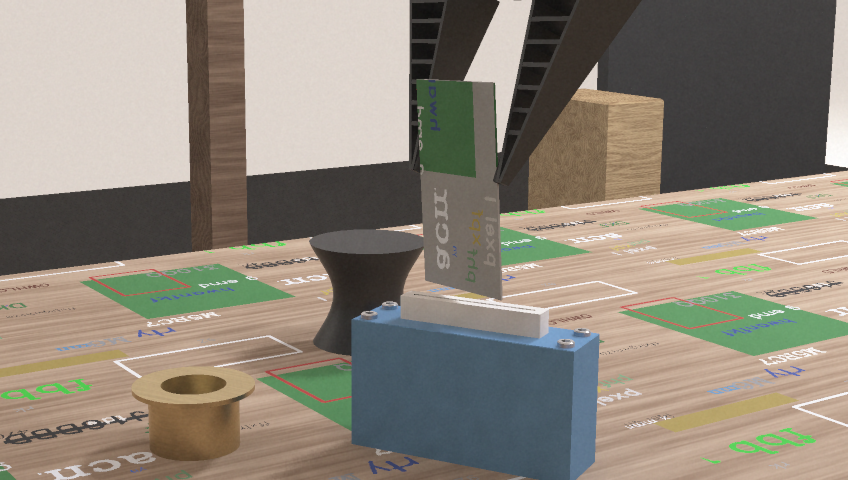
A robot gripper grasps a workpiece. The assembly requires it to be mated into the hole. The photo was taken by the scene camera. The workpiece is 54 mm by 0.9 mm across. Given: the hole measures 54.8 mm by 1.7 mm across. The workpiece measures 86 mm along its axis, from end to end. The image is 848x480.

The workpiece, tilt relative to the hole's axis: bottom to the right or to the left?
right
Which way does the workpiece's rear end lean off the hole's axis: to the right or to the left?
left
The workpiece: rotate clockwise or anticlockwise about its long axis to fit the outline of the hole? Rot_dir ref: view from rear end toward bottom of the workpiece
anticlockwise
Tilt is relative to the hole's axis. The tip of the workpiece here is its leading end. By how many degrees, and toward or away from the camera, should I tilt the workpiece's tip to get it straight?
1.8 degrees, away from the camera.
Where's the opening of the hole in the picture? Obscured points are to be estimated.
(473, 302)
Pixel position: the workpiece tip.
(462, 290)
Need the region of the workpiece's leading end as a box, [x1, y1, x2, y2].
[427, 280, 500, 300]
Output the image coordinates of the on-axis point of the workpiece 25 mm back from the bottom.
(460, 230)
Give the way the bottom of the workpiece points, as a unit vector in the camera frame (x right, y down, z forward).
[0.04, 0.98, 0.17]
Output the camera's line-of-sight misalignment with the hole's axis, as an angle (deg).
75.5
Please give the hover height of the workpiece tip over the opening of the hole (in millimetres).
4.1
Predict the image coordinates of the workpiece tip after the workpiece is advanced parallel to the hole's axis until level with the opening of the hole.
(462, 299)
